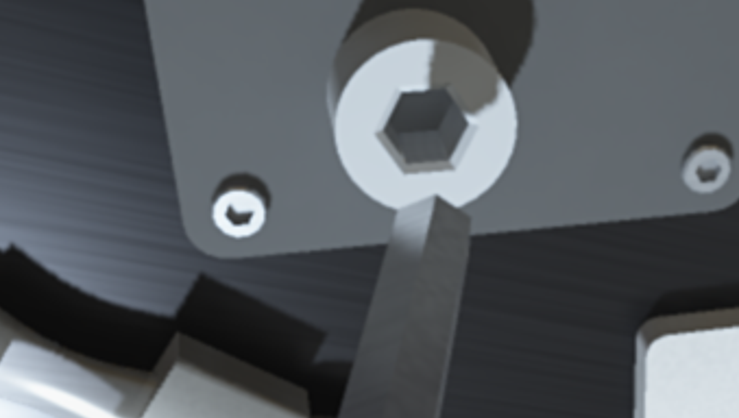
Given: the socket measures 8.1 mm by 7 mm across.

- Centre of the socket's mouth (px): (427, 129)
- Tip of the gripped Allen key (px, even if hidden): (434, 229)
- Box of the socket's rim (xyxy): [385, 91, 468, 166]
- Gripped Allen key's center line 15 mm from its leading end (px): (413, 318)
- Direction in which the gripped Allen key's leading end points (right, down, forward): [0.00, -0.56, 0.83]
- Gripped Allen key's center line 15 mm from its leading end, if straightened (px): (461, 311)
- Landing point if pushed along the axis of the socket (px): (416, 177)
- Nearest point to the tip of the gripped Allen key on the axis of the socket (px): (446, 178)
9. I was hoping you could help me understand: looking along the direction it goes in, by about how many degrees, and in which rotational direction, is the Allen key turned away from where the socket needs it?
23° counterclockwise
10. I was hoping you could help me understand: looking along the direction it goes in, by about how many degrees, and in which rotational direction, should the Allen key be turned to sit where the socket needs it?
23° clockwise
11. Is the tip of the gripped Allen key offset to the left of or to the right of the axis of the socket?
Left
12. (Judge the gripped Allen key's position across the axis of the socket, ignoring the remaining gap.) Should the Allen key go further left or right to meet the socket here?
right
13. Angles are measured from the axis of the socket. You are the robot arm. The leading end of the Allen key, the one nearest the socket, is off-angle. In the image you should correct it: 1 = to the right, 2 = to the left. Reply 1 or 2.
2
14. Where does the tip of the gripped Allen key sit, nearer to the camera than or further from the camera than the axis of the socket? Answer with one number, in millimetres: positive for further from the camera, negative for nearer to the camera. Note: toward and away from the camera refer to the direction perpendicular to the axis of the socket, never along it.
4.1
